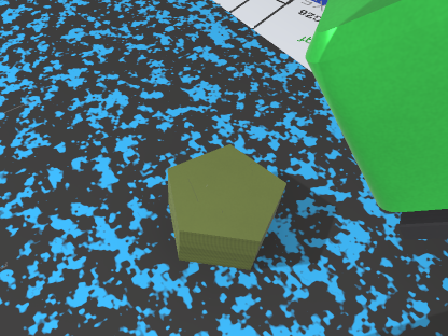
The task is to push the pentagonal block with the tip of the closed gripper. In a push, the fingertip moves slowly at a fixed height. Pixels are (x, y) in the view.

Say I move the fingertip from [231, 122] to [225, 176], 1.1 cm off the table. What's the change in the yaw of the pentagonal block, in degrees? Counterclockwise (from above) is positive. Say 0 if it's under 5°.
0
